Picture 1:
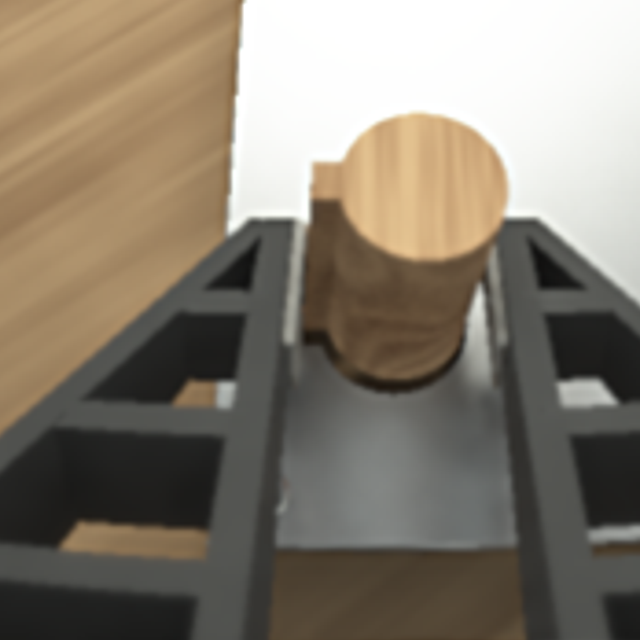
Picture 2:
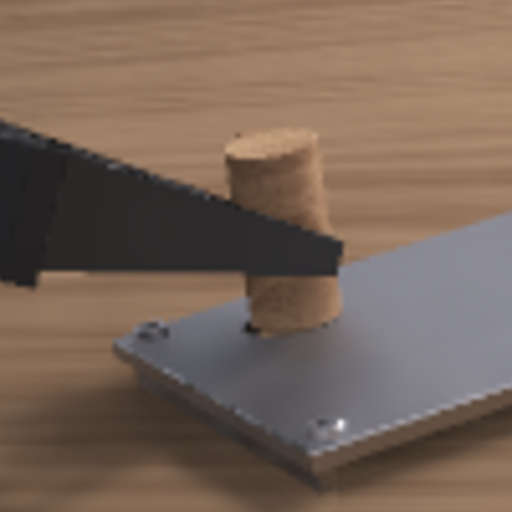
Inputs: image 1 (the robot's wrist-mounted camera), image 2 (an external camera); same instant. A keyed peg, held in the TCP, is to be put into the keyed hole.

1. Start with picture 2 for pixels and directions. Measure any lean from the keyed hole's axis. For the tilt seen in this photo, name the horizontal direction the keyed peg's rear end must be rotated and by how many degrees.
Left, 2°

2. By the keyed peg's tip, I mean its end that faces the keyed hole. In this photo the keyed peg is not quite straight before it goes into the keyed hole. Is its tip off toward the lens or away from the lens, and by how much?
Away from the lens, 2°

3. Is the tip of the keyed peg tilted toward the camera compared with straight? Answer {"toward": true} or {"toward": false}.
{"toward": false}

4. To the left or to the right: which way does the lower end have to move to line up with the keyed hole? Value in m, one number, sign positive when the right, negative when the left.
-0.0009

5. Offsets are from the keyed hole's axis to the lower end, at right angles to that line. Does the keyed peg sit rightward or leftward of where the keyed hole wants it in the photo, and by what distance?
Rightward, 0.9 mm
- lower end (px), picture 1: (395, 315)
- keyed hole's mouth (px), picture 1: (392, 323)
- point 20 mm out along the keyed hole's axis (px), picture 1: (400, 250)
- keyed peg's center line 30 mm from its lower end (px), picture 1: (423, 185)
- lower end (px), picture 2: (296, 314)
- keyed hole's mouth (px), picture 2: (292, 318)
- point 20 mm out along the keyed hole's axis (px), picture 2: (269, 207)
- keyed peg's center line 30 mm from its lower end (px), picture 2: (270, 146)
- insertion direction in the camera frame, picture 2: [0.17, 0.94, 0.28]
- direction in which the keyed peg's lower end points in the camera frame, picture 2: [0.13, 0.94, 0.31]
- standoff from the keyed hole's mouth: 0.0006 m
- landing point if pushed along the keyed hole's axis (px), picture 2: (297, 317)
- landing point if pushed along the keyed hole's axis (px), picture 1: (395, 317)

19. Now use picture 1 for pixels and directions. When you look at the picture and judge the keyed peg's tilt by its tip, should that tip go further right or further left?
The tip should go further right.

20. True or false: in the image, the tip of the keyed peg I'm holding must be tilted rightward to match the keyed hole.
True
